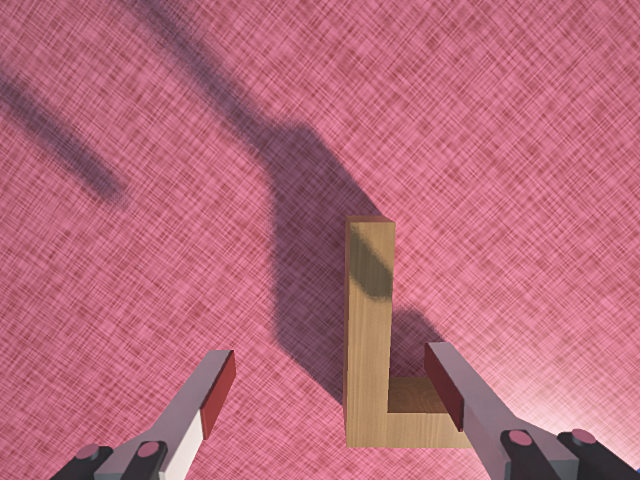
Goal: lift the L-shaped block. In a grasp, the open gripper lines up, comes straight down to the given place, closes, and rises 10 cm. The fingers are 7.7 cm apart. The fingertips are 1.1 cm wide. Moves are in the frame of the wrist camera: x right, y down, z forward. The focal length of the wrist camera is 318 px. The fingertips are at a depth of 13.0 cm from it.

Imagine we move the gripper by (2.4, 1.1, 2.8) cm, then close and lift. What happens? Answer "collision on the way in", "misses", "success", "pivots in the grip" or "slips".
success

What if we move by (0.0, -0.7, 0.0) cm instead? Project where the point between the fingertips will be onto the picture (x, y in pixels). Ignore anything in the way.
(329, 340)

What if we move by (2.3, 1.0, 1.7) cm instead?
(377, 366)

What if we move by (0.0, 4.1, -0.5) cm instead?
(329, 468)
